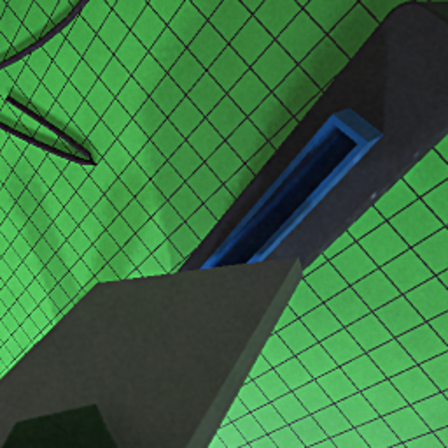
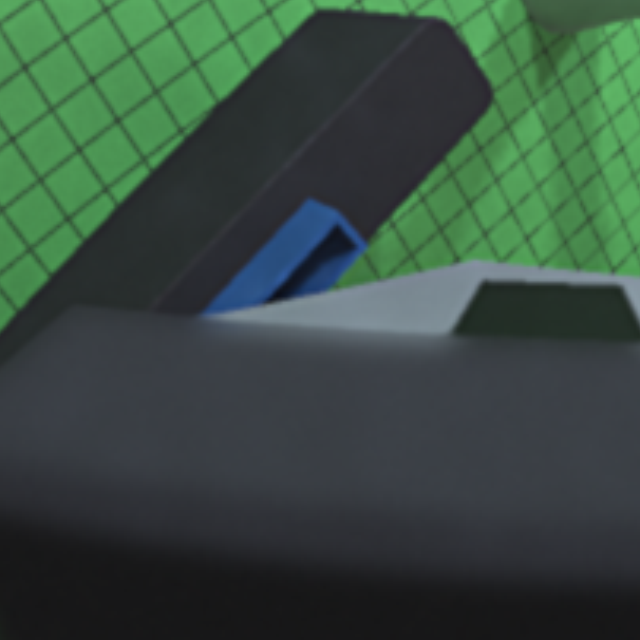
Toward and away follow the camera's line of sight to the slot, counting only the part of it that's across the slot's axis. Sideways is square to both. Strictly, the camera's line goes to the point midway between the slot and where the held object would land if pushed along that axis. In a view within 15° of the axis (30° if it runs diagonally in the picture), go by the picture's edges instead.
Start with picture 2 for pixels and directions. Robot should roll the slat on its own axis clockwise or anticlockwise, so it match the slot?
anticlockwise
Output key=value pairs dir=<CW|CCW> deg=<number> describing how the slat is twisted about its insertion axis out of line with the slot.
dir=CW deg=38
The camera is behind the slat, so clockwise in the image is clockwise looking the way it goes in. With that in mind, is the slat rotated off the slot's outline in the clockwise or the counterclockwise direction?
It's rotated off in the clockwise direction.
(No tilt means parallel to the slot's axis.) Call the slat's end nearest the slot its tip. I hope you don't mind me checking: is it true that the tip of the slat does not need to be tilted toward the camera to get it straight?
No
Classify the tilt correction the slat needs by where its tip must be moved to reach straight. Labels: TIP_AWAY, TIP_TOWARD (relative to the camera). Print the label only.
TIP_TOWARD
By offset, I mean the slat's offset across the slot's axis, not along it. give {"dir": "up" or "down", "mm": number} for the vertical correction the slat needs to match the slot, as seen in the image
{"dir": "down", "mm": 21}
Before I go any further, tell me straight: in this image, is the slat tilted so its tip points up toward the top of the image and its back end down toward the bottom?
No
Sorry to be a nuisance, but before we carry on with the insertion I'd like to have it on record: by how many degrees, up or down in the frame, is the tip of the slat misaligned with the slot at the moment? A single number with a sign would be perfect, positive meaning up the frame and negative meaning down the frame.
-6°
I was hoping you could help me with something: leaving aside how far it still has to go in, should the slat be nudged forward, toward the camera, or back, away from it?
forward
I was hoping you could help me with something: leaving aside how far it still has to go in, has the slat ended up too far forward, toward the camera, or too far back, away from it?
back
